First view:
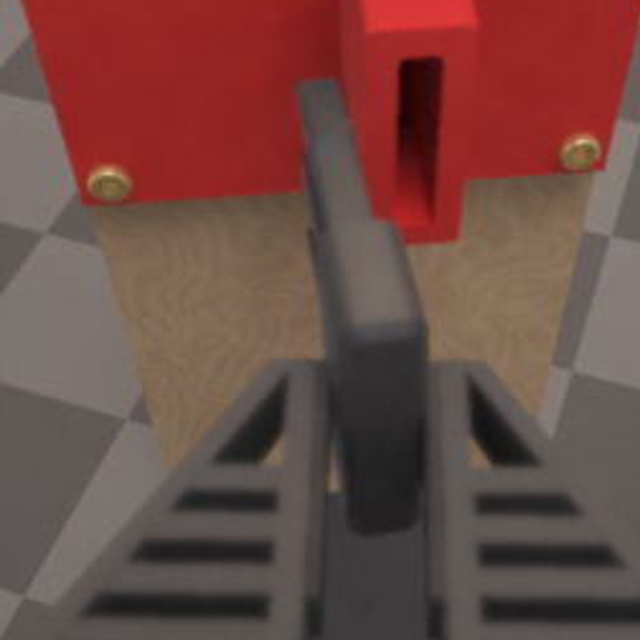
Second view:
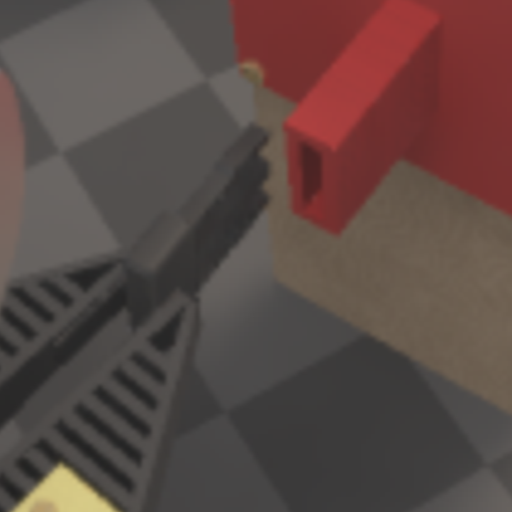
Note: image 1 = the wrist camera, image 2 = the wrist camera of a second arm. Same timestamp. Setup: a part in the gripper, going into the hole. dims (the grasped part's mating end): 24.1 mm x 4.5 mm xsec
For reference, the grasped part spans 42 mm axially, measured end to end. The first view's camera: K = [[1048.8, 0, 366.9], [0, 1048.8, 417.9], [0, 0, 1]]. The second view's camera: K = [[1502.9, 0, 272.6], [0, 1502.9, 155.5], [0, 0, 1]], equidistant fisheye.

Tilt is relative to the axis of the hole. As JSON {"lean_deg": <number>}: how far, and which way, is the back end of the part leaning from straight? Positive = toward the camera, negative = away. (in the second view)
{"lean_deg": 8}
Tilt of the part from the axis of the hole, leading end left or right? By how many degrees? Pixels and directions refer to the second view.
1° left
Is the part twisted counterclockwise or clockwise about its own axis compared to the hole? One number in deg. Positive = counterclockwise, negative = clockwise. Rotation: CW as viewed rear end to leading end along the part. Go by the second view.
0
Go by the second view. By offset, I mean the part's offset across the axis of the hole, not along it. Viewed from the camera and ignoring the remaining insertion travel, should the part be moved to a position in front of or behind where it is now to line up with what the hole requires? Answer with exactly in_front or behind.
in_front
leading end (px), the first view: (321, 165)
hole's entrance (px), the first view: (417, 148)
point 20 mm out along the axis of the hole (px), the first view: (441, 276)
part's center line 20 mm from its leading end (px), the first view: (347, 280)
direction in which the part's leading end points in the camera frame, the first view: [-0.16, -0.74, 0.66]
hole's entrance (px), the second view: (312, 182)
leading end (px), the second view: (261, 163)
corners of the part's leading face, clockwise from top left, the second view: (251, 121), (271, 131), (270, 202), (251, 193)
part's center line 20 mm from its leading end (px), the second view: (206, 231)
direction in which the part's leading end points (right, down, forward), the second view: [0.52, -0.65, 0.56]
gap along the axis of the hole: 1.5 mm
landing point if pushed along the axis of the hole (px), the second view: (265, 157)
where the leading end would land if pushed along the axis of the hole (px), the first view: (320, 156)
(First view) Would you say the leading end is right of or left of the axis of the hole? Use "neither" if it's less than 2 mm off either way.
left
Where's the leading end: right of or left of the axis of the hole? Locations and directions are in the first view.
left
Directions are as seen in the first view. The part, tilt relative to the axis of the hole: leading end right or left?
left
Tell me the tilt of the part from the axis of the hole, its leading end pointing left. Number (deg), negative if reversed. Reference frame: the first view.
4
